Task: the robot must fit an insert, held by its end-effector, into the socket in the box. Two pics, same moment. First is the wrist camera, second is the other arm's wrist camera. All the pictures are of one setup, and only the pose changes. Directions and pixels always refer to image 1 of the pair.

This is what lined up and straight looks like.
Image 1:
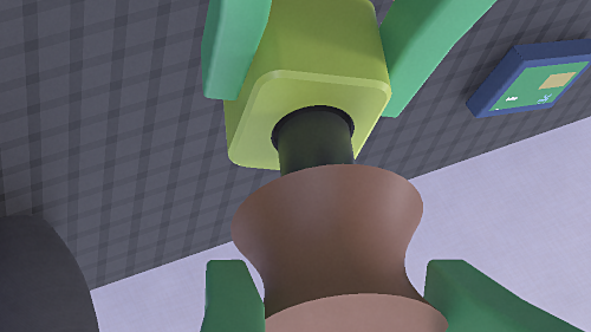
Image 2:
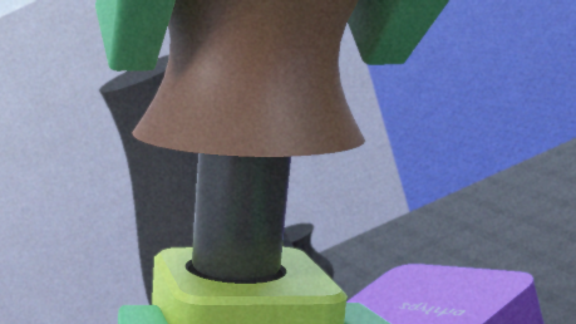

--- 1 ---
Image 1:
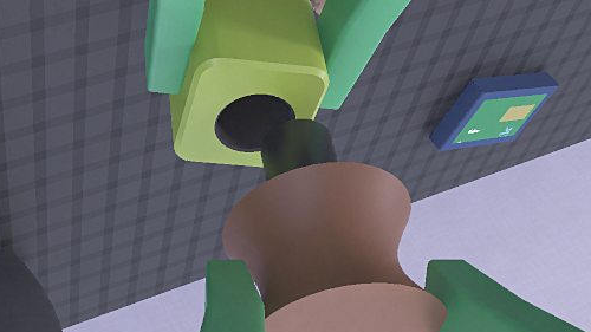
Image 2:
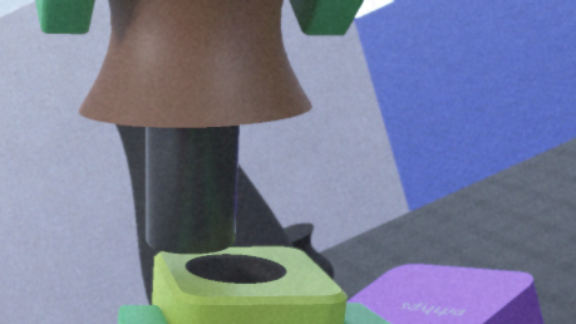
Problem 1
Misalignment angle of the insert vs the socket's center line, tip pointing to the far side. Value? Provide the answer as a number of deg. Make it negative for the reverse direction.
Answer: -1
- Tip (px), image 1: (295, 143)
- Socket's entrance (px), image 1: (254, 124)
